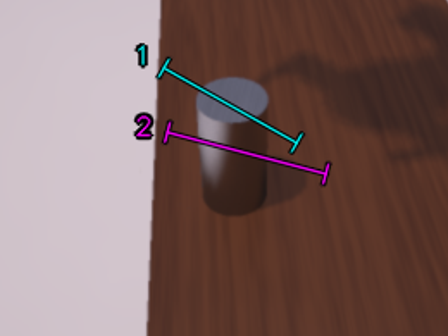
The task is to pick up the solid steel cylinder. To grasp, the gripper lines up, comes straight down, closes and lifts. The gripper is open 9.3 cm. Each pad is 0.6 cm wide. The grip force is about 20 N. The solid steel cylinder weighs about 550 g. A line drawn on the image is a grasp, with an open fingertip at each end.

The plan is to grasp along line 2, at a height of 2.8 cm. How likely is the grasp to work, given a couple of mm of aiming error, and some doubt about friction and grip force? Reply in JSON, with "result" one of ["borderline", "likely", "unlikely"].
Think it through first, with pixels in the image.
Open fingertips: [167, 132] and [325, 173]
Way in: clear.
The fingers overlap it by 4.0 cm from their tips.
Width at the pads: 3.5 cm
Once gripped, the pads press on it about 10° from head-on.
Weight: about 550 g
Center of mass: [233, 148], 0.5 cm horizontally from the middle of where it's gripped
The pads can hold that.
Answer: {"result": "likely"}
